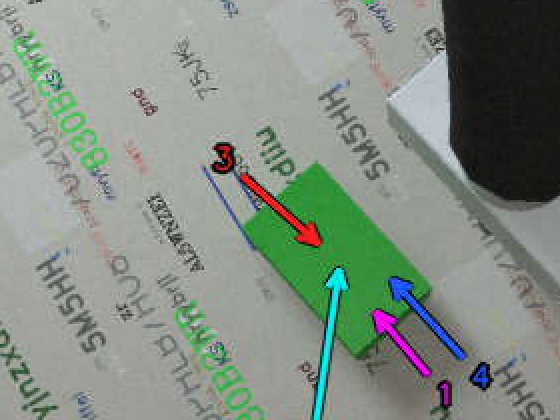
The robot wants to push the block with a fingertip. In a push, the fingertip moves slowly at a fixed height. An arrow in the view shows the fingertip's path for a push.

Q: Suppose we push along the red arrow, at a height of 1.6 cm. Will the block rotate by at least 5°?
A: No.
